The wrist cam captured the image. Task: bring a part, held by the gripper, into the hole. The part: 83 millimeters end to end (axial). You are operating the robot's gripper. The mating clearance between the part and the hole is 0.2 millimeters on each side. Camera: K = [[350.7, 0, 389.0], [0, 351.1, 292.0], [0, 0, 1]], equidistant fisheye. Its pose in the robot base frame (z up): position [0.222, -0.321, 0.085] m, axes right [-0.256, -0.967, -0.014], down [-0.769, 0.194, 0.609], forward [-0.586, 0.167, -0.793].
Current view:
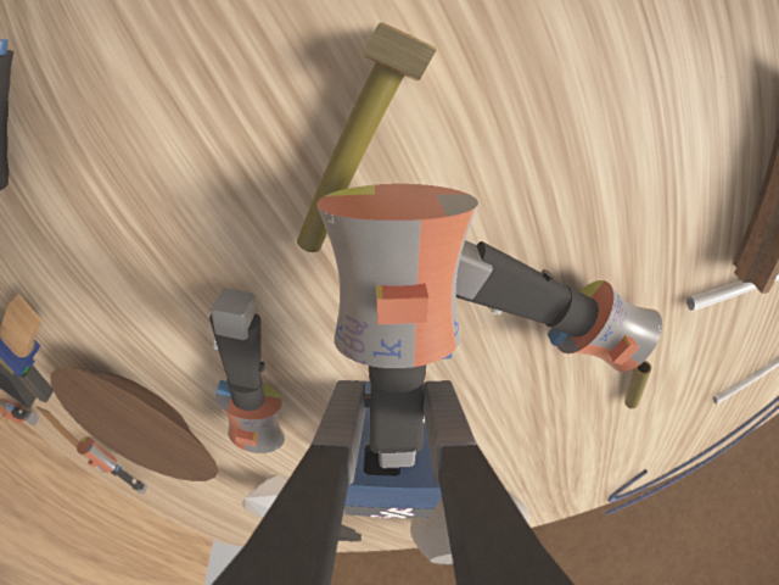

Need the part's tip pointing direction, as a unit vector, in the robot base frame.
[-0.97, 0.25, 0.06]
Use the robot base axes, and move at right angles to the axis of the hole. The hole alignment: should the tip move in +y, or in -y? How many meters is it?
+y, 0.0042 m
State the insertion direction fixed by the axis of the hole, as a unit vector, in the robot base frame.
[-0.94, 0.33, 0.00]
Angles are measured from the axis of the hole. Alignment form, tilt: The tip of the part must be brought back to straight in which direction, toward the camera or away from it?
The tip must be brought back 2° away from the camera.
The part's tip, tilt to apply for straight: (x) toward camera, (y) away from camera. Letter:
y
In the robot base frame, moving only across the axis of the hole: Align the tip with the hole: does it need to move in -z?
No
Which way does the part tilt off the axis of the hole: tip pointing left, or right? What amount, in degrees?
Right, 6°
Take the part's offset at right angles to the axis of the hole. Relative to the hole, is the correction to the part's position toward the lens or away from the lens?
Toward the lens
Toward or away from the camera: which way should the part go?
Toward the camera
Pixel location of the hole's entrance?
(382, 459)
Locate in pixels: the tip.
(396, 453)
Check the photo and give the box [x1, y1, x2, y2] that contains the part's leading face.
[379, 439, 413, 467]
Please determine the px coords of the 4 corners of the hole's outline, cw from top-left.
(365, 443), (399, 445), (399, 475), (363, 473)
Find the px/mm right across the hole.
3.0
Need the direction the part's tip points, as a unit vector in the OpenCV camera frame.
[0.01, 0.83, 0.56]
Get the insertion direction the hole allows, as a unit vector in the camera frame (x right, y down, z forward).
[-0.08, 0.79, 0.61]
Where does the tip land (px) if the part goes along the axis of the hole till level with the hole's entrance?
(395, 456)
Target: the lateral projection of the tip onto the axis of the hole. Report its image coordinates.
(382, 456)
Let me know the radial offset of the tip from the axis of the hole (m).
0.0047 m
